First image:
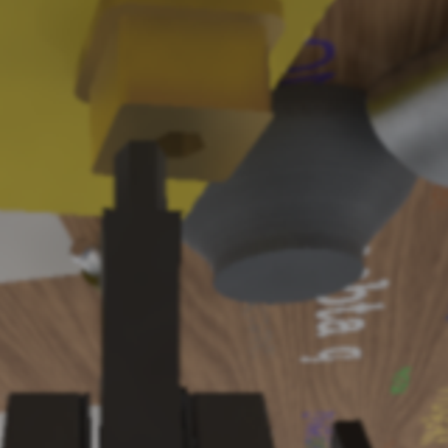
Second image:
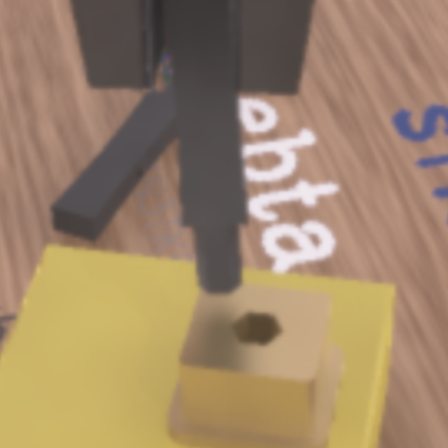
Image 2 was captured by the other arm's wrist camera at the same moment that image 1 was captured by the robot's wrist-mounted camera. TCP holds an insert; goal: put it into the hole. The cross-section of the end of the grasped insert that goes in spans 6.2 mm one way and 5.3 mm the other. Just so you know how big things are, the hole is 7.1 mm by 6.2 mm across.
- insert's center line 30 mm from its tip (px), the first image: x=139, y=376
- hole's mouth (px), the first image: x=177, y=145
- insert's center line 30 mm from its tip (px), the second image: x=205, y=77
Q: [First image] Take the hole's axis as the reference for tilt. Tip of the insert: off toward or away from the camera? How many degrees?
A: Away, 14.3°
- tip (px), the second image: x=220, y=285
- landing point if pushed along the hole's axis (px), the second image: x=220, y=305
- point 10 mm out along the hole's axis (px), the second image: x=257, y=273
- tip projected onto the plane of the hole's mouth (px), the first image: x=139, y=126
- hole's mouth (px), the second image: x=257, y=328
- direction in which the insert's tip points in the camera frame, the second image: [0.08, 0.91, 0.40]
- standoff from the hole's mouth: 4 mm
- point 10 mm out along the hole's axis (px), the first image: x=180, y=222
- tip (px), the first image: x=140, y=155
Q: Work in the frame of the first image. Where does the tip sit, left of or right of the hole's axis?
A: left
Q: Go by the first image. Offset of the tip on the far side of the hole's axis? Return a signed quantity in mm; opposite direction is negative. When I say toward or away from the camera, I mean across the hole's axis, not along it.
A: -5
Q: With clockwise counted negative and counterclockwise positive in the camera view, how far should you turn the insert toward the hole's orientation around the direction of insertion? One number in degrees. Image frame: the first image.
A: -8.9°
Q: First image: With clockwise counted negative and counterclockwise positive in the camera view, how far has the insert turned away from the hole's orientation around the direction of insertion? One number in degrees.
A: +8.9°
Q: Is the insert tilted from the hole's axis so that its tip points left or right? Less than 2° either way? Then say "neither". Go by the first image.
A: neither
